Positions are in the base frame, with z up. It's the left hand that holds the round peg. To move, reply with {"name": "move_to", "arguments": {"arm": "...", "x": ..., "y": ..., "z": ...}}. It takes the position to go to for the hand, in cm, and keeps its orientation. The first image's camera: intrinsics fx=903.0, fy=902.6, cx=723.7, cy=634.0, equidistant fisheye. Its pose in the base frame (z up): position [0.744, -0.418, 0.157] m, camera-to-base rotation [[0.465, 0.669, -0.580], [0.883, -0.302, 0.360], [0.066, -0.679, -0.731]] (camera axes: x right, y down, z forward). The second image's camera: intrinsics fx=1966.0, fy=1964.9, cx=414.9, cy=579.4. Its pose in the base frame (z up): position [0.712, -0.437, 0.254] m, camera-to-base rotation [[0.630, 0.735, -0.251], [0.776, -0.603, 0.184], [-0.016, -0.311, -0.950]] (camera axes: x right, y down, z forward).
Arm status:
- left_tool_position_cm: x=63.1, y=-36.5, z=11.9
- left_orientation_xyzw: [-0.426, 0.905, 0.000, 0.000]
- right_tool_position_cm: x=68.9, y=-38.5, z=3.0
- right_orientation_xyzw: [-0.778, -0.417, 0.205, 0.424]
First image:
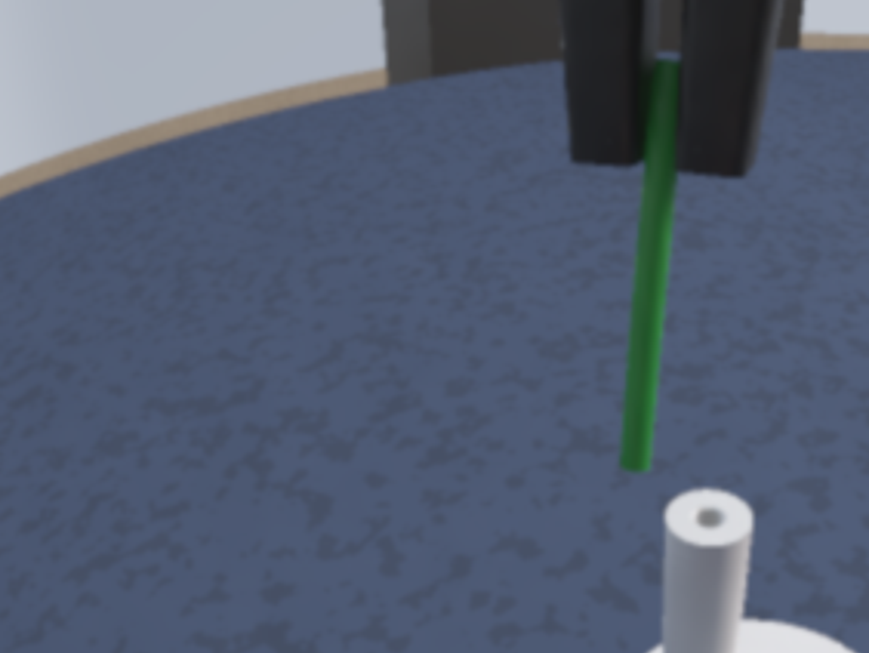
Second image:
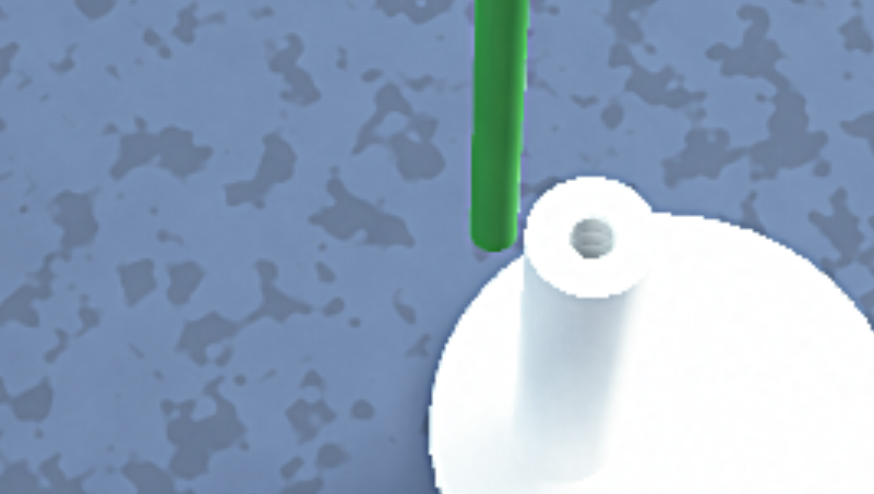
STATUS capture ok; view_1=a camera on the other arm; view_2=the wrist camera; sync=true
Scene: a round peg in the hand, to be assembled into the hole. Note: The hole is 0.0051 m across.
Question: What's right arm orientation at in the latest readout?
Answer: [-0.778, -0.417, 0.205, 0.424]

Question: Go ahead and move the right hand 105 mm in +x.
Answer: {"name": "move_to", "arguments": {"arm": "right", "x": 79.4, "y": -38.5, "z": 3.0}}
